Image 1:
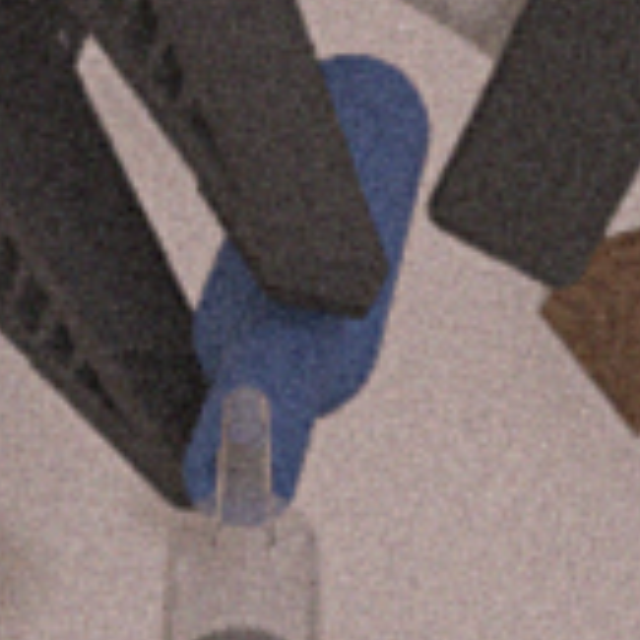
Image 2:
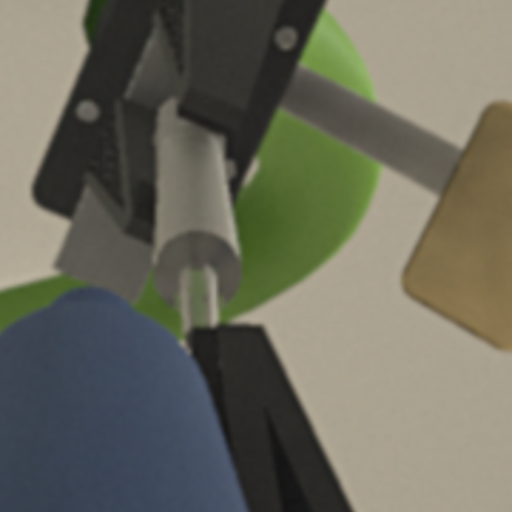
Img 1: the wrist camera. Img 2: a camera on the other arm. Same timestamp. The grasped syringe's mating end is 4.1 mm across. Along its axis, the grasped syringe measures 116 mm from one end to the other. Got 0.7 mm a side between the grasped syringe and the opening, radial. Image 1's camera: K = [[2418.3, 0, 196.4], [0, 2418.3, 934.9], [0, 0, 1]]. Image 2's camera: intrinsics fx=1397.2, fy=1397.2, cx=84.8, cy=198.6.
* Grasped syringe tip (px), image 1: [246, 407]
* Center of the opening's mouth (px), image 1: [240, 474]
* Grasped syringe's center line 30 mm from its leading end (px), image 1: [242, 596]
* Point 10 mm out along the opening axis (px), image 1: [223, 528]
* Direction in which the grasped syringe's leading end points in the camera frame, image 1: [0.02, -0.58, 0.81]
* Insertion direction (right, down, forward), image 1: [0.15, -0.58, 0.80]
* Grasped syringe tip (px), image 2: [201, 339]
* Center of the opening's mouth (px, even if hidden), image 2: [89, 338]
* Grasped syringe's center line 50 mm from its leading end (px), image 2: [194, 222]
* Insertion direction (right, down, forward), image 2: [-0.01, 0.10, -1.00]
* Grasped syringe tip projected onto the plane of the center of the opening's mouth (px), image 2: [210, 365]
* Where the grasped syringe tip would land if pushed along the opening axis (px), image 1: [266, 346]
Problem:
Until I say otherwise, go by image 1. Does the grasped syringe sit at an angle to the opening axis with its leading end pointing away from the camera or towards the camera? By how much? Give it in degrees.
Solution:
Away, 2°
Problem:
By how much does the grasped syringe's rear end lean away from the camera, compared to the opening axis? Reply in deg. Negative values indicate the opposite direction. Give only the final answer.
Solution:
-2
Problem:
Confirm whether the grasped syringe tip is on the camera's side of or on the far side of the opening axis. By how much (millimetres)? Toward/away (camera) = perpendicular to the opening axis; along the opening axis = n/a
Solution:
Camera's side, 11 mm
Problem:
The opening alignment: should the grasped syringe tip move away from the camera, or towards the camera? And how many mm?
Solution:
Away, 11 mm
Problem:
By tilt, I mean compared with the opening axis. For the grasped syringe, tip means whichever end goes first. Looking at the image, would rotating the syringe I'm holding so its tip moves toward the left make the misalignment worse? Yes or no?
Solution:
Yes
